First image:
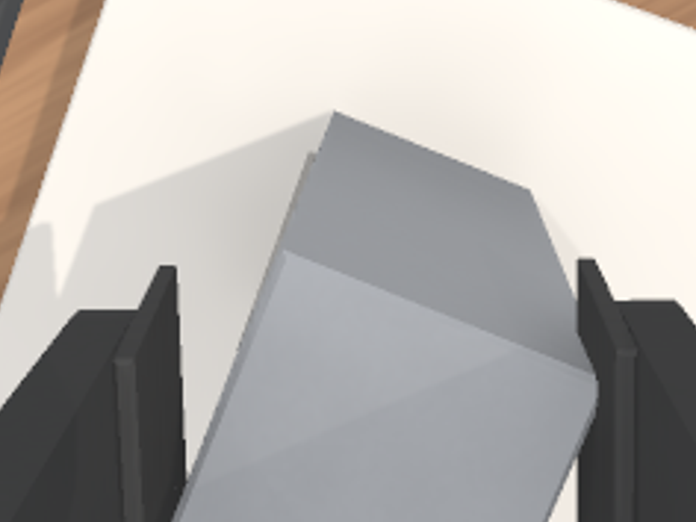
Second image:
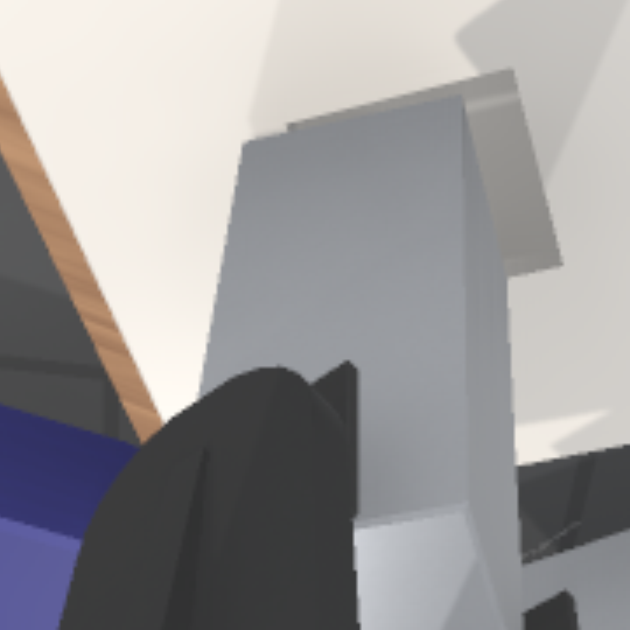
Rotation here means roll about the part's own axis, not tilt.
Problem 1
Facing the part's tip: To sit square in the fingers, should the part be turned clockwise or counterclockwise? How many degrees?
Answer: 23 degrees clockwise
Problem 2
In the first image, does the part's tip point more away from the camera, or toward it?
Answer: Away
